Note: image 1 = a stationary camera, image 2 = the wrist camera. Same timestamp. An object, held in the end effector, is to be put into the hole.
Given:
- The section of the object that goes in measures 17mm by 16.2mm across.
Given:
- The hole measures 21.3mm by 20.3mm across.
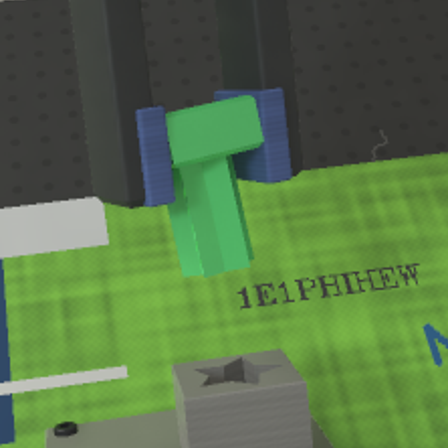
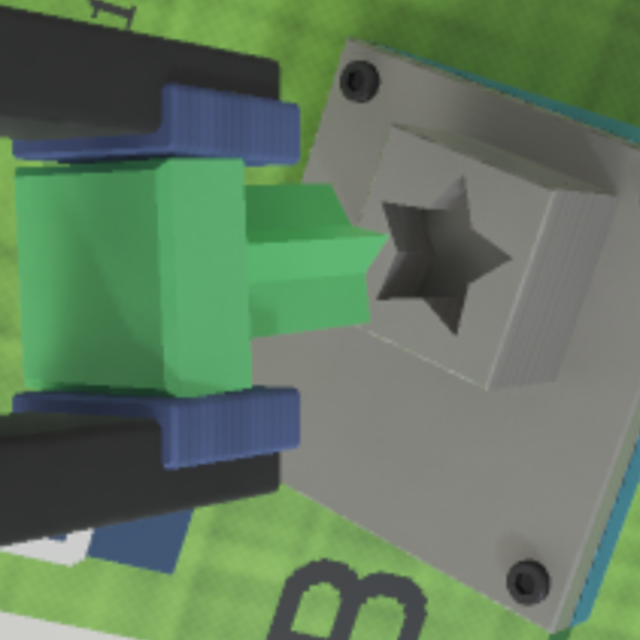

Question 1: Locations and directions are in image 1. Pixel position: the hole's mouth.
[235, 372]
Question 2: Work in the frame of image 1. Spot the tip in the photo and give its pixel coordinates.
[221, 269]
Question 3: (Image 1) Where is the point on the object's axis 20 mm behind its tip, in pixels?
[201, 182]
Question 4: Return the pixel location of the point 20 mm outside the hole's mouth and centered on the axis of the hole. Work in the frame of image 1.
[226, 287]
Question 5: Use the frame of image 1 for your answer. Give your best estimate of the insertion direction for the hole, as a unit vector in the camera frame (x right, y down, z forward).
[0.11, 0.98, 0.15]
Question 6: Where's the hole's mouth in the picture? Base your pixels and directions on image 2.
[437, 254]
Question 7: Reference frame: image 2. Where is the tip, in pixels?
[333, 259]
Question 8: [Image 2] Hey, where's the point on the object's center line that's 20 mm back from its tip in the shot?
[210, 269]
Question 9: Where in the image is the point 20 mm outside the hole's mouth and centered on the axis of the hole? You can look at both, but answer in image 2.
[352, 252]
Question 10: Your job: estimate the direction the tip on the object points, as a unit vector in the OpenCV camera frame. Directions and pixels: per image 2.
[0.59, -0.06, 0.80]
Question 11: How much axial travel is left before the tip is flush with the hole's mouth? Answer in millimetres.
24.6 mm
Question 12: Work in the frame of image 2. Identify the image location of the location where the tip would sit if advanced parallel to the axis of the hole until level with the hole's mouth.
[440, 261]
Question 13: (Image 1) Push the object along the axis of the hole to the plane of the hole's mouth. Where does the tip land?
[232, 373]
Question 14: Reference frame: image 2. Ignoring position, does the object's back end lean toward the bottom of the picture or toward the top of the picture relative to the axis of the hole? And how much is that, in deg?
4 degrees down
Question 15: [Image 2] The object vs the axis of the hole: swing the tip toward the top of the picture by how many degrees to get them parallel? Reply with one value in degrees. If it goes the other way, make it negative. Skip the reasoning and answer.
-4
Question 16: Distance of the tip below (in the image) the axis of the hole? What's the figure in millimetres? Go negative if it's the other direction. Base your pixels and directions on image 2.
1.0
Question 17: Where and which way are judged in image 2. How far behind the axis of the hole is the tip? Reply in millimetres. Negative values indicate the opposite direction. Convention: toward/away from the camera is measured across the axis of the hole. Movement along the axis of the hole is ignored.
-0.5
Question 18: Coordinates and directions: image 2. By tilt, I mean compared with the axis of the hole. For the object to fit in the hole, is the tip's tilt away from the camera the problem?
No
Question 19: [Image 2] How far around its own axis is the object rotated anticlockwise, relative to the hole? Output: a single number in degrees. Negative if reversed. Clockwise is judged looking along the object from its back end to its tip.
21
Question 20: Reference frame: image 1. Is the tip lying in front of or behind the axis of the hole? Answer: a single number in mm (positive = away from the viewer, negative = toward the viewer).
-0.9
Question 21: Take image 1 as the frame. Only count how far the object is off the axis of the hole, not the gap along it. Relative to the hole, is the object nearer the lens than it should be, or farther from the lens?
Nearer
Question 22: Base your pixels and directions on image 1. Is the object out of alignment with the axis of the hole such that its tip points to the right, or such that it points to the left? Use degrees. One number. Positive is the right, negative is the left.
6
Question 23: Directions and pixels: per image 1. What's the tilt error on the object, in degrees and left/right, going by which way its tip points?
6° right
